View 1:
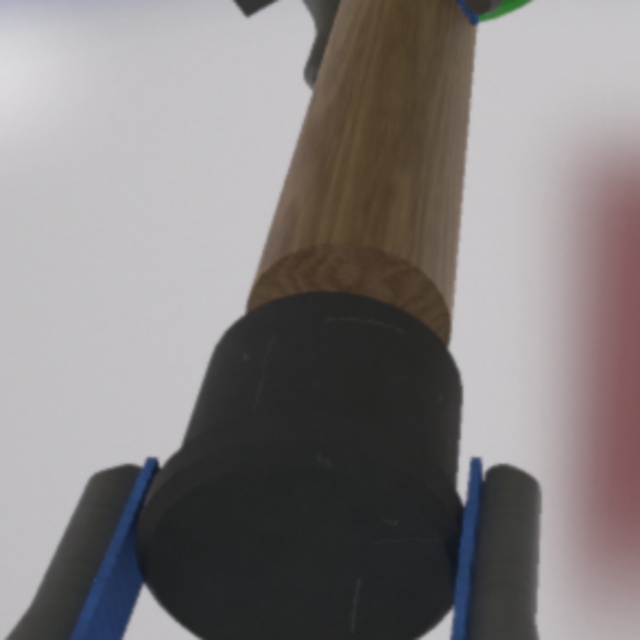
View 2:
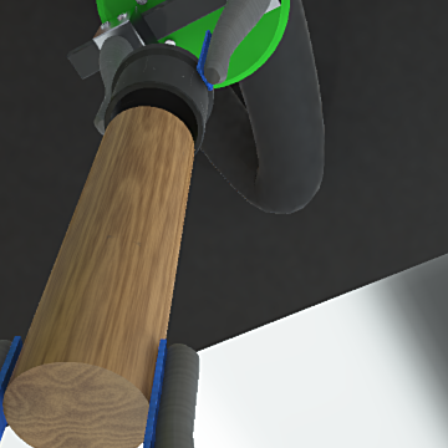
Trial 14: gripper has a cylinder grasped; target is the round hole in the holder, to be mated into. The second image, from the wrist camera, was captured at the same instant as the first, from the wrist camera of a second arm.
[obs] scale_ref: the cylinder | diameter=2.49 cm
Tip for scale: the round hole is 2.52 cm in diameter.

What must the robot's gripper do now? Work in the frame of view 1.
It's lined up and straight, so push it straight in.
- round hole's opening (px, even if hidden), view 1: (336, 390)
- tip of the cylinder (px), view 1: (348, 327)
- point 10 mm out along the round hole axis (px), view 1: (347, 336)
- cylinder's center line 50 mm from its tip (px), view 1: (387, 128)
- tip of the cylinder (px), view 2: (148, 147)
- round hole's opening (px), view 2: (154, 128)
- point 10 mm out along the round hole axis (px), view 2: (149, 145)
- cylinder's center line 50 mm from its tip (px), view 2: (119, 258)
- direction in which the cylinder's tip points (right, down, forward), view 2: [0.01, -0.57, 0.82]
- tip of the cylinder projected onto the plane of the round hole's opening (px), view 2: (154, 128)
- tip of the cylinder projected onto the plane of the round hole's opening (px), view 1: (336, 390)
